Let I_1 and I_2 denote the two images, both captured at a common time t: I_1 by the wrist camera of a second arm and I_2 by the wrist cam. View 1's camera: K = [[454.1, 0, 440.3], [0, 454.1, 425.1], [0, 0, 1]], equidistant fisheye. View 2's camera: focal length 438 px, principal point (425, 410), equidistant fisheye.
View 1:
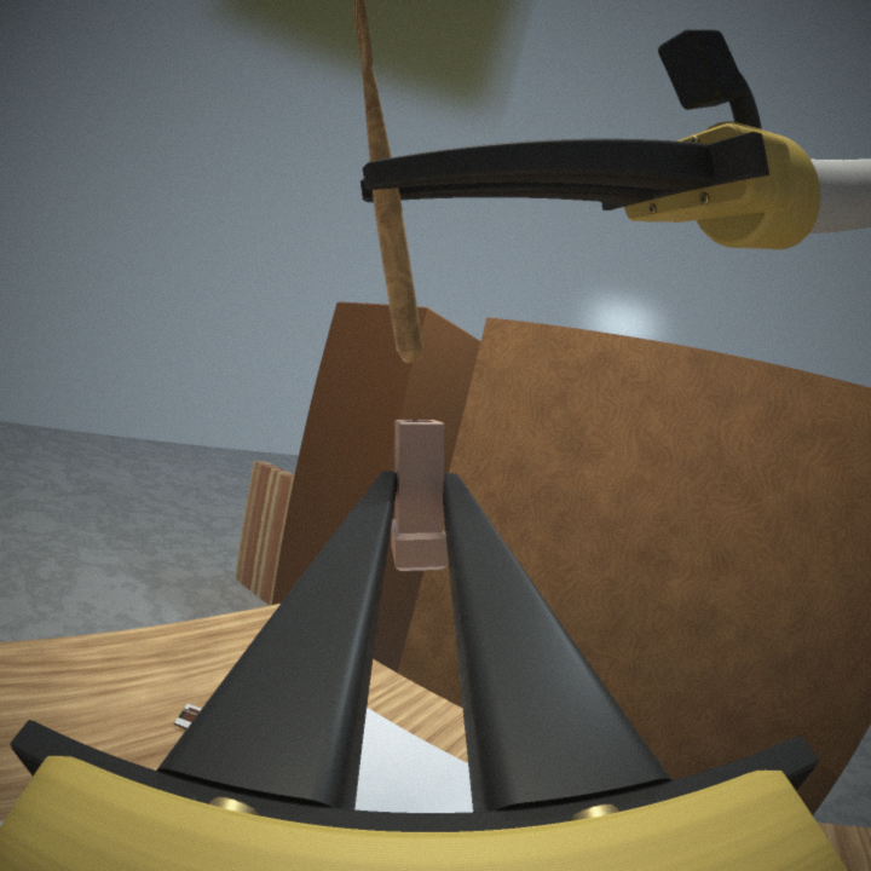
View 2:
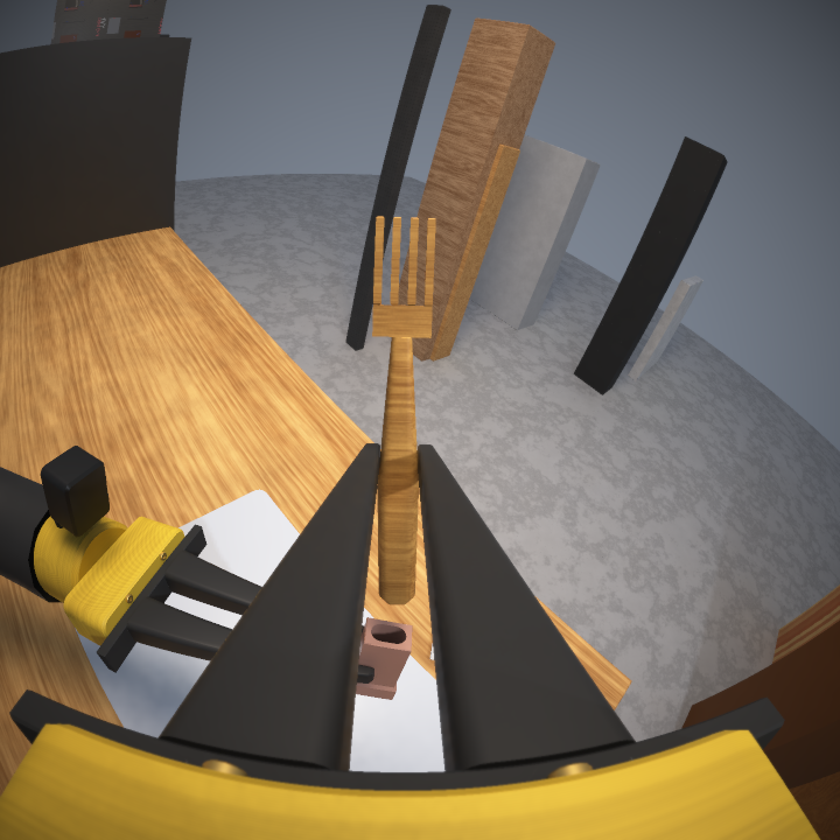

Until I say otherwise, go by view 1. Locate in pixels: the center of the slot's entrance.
(418, 421)
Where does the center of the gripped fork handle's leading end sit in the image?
(411, 360)
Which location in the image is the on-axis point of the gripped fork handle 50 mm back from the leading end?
(388, 212)
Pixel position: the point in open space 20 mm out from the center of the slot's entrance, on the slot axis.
(418, 361)
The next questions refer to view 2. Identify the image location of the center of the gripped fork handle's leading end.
(396, 601)
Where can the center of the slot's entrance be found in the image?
(388, 633)
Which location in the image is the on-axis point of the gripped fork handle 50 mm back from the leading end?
(398, 490)
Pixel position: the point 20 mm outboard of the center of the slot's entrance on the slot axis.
(398, 607)
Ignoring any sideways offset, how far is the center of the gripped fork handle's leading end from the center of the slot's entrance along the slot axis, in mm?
20.4 mm
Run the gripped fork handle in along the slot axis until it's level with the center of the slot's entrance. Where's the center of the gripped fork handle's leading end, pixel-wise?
(386, 628)
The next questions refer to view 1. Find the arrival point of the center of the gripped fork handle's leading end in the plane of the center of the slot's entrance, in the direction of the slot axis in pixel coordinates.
(410, 421)
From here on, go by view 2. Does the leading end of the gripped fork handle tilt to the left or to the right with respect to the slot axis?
Right
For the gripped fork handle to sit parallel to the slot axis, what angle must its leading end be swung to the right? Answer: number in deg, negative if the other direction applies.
-14
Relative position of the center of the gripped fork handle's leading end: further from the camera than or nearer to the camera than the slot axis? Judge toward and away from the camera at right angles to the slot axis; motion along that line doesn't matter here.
Further
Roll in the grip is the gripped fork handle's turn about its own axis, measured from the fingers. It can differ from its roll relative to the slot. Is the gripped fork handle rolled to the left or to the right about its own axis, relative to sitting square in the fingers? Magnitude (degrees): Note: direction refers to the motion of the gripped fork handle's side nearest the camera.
0°
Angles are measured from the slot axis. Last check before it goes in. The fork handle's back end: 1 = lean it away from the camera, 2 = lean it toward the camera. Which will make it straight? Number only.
2
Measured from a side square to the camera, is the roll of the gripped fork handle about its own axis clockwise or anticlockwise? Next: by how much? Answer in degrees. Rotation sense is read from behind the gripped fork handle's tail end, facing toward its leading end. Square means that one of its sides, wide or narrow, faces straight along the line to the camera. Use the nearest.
0°
